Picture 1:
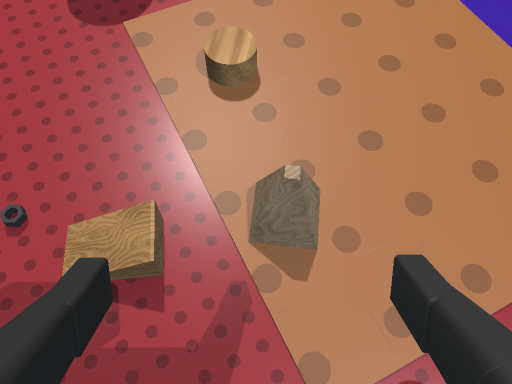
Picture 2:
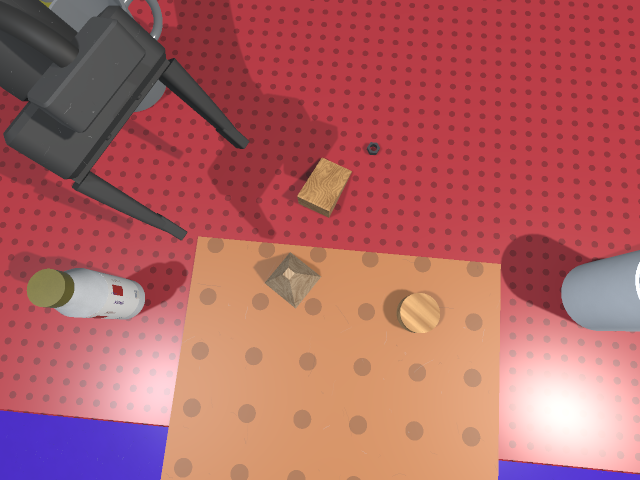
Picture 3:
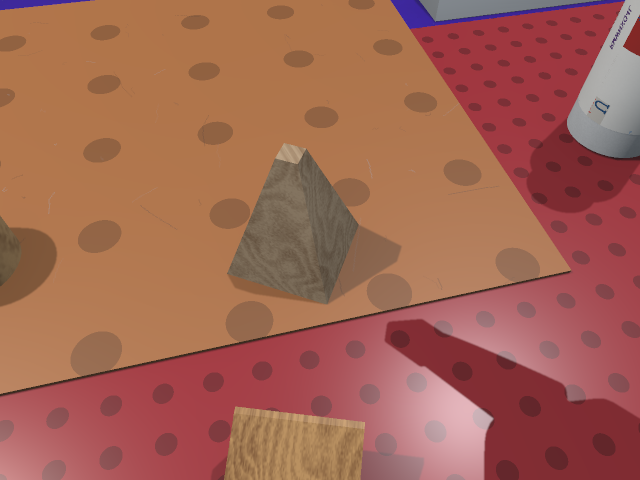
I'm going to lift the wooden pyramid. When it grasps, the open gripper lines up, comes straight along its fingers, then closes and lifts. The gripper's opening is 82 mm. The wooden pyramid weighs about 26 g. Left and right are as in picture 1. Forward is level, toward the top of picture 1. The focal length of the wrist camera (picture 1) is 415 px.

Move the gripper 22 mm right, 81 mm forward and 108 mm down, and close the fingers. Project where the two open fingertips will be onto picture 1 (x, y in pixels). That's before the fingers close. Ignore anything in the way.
(221, 200) and (354, 199)

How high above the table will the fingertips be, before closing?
22 mm

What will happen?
It's held firmly, and lifts cleanly.

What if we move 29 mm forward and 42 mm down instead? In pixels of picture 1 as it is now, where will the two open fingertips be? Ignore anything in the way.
(153, 240) and (350, 238)
